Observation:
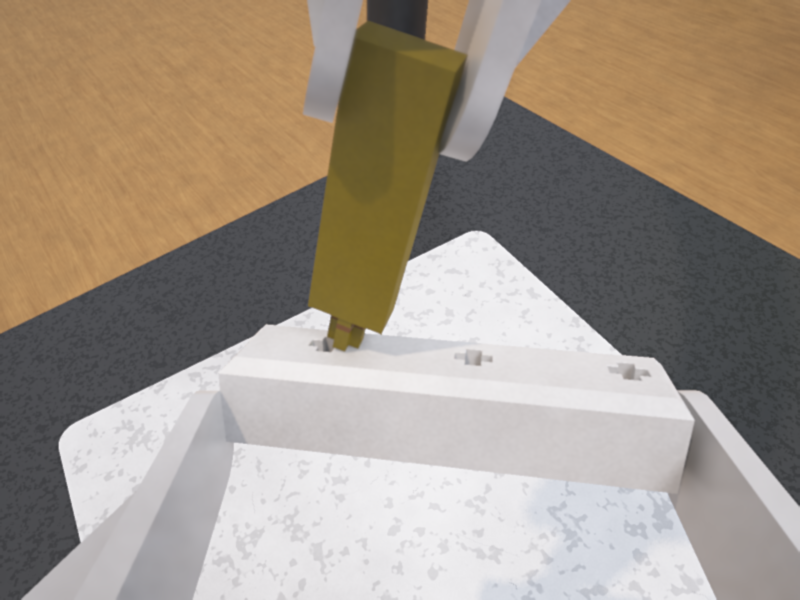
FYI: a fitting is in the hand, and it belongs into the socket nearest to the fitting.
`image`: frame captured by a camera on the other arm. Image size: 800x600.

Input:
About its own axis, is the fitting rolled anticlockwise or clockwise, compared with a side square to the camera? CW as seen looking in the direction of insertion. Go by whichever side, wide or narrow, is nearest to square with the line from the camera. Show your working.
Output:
Across its leading end, its midline runs from [329, 332] to [360, 345]
Square to the camera, that would run from [328, 335] to [361, 342]
So it's rolled about 12° clockwise
Final answer: Clockwise
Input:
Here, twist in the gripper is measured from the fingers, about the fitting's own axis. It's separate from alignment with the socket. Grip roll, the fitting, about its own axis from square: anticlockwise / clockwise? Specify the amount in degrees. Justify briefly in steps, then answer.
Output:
Across its leading end, its midline runs from [329, 332] to [360, 345]
Square in the fingers, that would run from [327, 336] to [361, 341]
So it's rolled about 17° clockwise
Final answer: Clockwise, 17 deg
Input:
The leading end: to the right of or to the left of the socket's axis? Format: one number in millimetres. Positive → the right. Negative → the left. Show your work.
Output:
Leading end at [344, 338], socket at [328, 343]
Gap along the axis ≈ 1.4 mm
Pushed straight in, it lands at [344, 346]
Its miss has a component of 16.7 px to the right
Scale that way ≈ 5.51 px/mm
Offset = 16.7 / 5.51 = 3.0 mm
Final answer: 3.0
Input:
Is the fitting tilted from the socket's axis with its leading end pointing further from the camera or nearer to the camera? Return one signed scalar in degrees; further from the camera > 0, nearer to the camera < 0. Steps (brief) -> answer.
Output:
If it were straight, the fitting would be seen about 66° from end-on
It's seen about 43° from end-on
Its tail end leans 66 - 43 = 23° nearer to the camera, so its leading end points further from the camera
Final answer: 23
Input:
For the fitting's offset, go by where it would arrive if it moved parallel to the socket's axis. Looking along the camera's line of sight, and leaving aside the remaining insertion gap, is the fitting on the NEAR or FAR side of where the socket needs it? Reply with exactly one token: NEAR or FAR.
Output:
NEAR
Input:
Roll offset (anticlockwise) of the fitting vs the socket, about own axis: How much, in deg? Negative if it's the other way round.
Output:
-6
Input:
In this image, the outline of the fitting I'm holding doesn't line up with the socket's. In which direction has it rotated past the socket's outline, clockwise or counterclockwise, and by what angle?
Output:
Clockwise, 6°.
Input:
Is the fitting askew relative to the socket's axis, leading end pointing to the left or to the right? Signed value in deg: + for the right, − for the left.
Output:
-8
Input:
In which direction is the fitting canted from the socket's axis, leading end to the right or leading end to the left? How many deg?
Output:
Left, 8 deg
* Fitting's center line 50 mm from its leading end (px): [404, 69]
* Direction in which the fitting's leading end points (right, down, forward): [-0.21, 0.71, 0.67]
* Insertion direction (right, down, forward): [-0.03, 0.94, 0.35]
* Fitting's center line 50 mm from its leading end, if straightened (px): [343, 36]
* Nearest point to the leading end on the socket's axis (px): [328, 336]
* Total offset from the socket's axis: 3.2 mm
